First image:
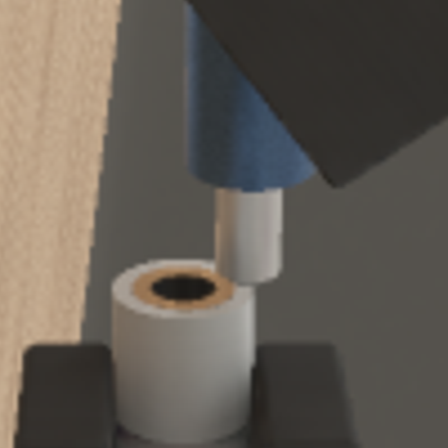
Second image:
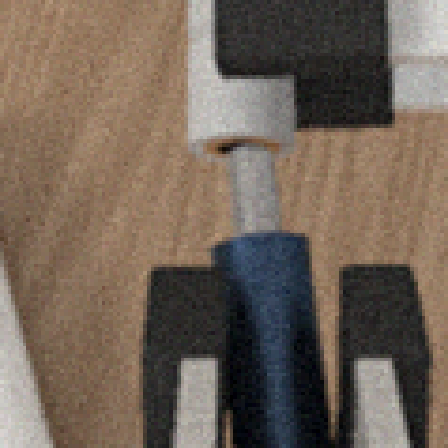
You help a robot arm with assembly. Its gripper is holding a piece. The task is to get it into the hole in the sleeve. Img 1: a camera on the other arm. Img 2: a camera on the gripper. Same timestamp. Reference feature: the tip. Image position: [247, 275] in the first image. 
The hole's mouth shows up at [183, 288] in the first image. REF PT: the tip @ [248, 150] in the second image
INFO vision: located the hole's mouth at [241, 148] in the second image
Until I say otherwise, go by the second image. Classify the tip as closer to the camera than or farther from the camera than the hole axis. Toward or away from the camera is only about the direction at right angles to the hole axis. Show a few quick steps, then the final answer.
The second image: tip at [248, 150], hole at [241, 148]
The first image: tip at [247, 275], hole at [183, 288]
Let g be the gap along the axis, d the offset away from the second image's camera, and s the offset to the right in the second image
s ≈ 0.8 mm
In the second image it looks 0.2 mm out along the axis: 0.96 g + 0.28 d = 0.2
In the first image it looks 5.4 mm across the axis (right is positive): -1.0 d - 0.08 s = 5.4
Solving: g = 1.8 mm, d = -5.5 mm
So: closer
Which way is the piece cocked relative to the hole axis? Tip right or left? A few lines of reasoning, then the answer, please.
Tip at [248, 150]
30 mm back along its center line: [279, 416]
If it were straight, that would be at [250, 418]
The difference has a component of 28.5 px right
At about 9.3 px/mm, that's 28.5 / 9.3 = 3.1 mm
Its back end leans asin(3.1 / 30) = 6° that way, so its tip points left
So: left
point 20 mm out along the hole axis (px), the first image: [185, 67]
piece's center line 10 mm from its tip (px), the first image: [250, 171]
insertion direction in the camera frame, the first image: [0.00, 0.89, 0.45]
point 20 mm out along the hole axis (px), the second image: [242, 319]
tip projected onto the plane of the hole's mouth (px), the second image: [248, 134]
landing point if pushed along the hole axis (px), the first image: [246, 294]
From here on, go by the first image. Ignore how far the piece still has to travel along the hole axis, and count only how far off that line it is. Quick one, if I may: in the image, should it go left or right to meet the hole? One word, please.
left
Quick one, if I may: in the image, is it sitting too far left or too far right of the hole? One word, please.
right
